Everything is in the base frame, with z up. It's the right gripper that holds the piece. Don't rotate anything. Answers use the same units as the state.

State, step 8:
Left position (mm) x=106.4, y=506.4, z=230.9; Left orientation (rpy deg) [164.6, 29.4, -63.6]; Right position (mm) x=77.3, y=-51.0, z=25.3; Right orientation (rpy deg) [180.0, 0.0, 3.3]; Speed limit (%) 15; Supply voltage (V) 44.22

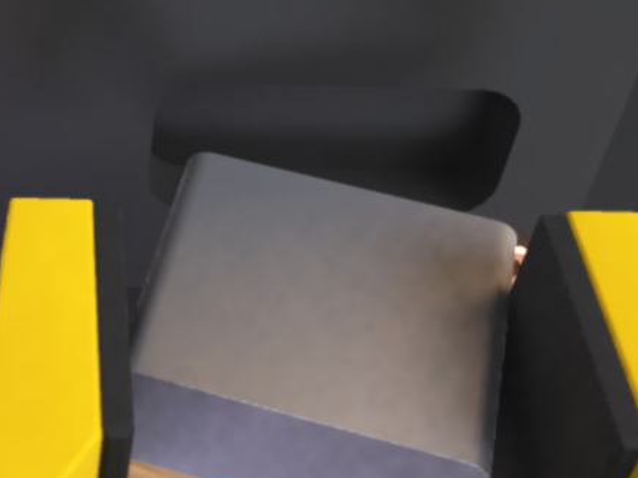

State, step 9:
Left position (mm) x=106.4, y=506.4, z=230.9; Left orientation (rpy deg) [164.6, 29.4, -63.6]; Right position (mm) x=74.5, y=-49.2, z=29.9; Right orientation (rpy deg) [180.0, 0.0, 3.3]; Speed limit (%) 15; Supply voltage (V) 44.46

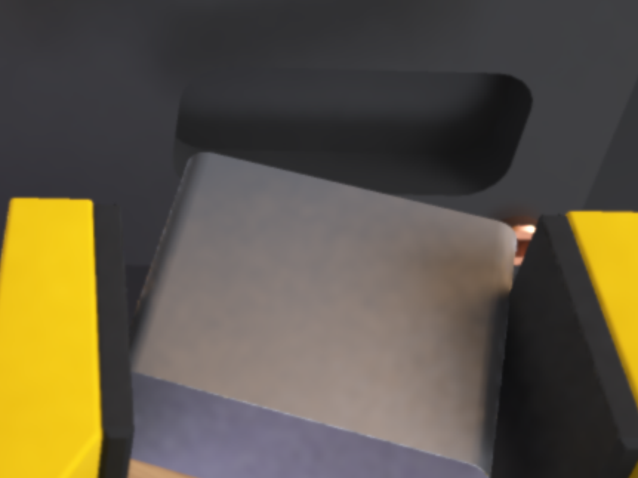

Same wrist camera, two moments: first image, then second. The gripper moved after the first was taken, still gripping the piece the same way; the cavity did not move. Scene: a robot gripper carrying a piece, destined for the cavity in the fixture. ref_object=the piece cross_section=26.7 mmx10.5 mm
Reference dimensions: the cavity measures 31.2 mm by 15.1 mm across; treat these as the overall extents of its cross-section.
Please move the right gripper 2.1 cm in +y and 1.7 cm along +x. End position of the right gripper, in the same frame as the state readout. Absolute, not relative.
x=91.5, y=-28.2, z=29.9
